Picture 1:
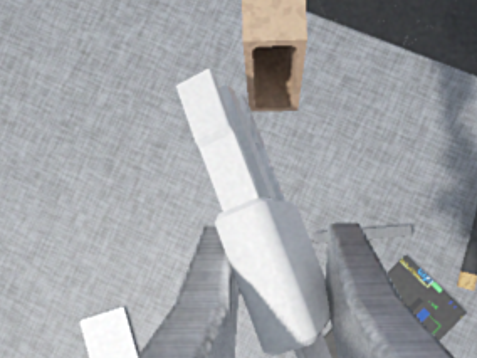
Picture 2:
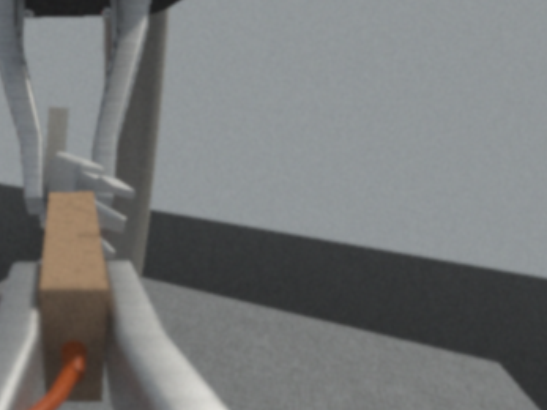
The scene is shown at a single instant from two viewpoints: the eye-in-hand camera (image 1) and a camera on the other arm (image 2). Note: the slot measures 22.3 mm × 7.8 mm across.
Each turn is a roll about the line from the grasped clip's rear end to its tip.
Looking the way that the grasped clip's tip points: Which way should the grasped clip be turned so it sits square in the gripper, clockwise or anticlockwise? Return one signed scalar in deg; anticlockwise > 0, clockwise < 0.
-17
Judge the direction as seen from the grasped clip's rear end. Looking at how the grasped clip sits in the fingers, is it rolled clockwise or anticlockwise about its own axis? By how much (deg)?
Anticlockwise, 17 deg
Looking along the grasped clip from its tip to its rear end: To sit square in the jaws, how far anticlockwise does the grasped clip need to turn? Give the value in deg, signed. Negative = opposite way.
17
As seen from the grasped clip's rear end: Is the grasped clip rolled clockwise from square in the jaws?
No
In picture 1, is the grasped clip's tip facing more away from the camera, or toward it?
Away
